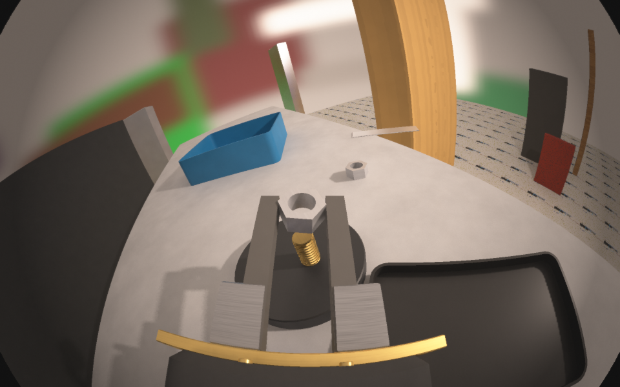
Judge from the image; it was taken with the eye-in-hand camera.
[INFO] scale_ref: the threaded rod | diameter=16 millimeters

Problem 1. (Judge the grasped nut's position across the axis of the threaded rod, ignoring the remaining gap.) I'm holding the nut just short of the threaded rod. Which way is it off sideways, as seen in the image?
Right.

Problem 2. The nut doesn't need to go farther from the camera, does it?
Yes, it does.

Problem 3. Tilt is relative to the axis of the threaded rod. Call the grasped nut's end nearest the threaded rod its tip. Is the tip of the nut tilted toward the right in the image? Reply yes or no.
no

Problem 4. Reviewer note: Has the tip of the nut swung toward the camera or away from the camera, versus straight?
The tip has swung 12.5° away from the camera.

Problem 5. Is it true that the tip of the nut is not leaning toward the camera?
Yes

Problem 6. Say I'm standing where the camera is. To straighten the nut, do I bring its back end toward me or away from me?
Away
